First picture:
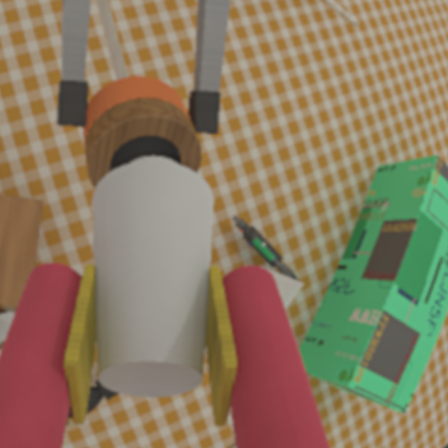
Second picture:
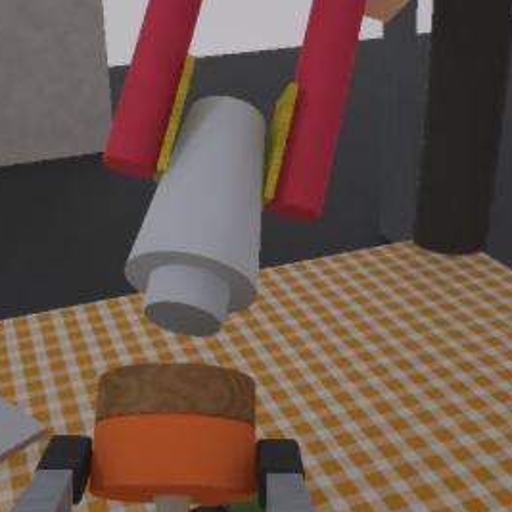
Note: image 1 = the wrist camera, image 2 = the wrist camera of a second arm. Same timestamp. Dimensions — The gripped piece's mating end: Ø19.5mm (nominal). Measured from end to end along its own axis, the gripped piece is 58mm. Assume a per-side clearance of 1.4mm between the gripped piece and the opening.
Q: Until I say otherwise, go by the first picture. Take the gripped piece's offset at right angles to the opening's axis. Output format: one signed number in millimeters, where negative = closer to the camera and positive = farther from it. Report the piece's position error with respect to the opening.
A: -4.7
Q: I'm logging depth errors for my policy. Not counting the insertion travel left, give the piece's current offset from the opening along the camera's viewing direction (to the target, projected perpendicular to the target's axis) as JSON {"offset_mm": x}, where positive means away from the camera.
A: {"offset_mm": -4.7}
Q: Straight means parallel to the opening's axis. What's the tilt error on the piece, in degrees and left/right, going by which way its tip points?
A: 11° right
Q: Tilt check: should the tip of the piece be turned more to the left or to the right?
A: left
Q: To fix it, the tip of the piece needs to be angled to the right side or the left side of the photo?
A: It needs to be angled to the left side.
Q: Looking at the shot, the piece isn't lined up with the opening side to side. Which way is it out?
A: Right
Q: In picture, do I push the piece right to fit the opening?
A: No
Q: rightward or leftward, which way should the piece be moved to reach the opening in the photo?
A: leftward
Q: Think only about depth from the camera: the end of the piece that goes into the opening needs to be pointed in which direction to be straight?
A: Away from the camera
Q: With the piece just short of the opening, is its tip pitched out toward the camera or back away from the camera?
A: Out toward the camera
